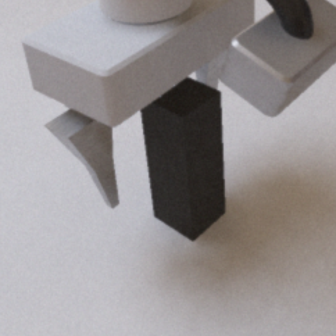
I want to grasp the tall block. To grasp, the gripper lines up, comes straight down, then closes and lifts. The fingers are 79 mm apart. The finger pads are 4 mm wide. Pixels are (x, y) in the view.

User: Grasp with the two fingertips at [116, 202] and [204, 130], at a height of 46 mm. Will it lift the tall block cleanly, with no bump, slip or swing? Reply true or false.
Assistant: true
